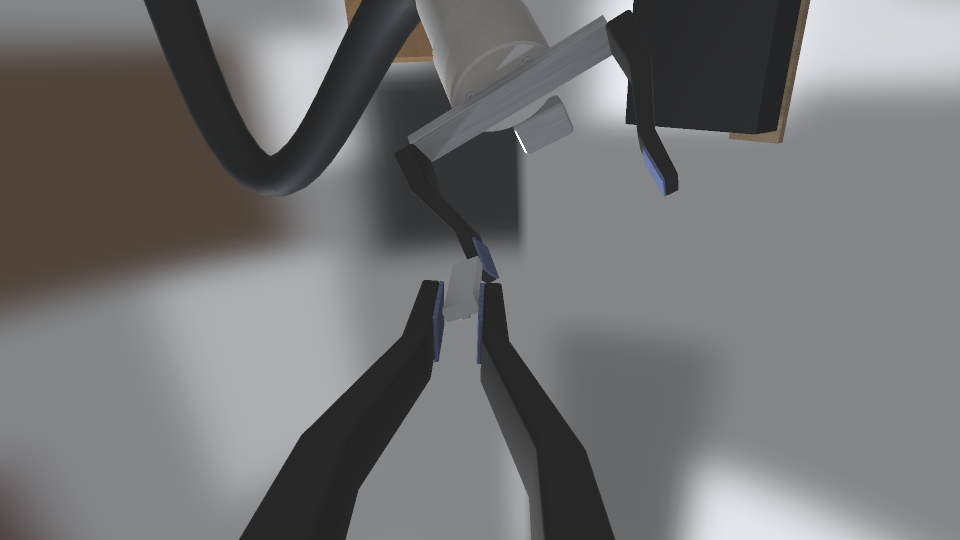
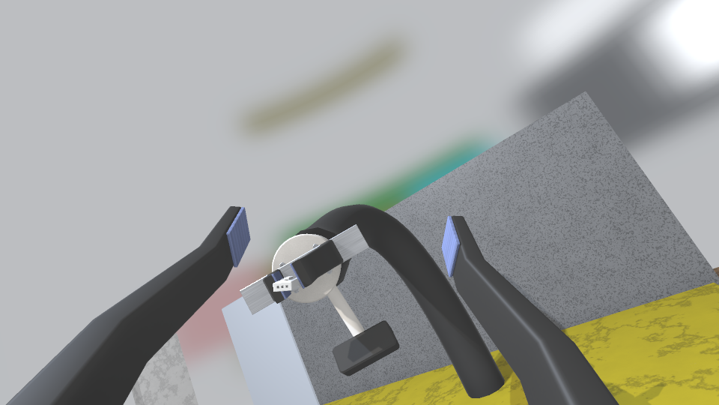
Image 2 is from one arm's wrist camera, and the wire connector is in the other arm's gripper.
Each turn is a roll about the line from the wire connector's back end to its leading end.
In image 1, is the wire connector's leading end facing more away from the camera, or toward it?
Away

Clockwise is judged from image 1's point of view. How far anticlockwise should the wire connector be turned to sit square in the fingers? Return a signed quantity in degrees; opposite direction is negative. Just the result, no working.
-25

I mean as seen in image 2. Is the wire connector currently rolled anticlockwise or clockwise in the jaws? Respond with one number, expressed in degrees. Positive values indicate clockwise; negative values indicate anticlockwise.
+25

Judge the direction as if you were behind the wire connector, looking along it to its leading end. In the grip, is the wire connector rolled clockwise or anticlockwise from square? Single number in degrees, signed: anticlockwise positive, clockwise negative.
+25
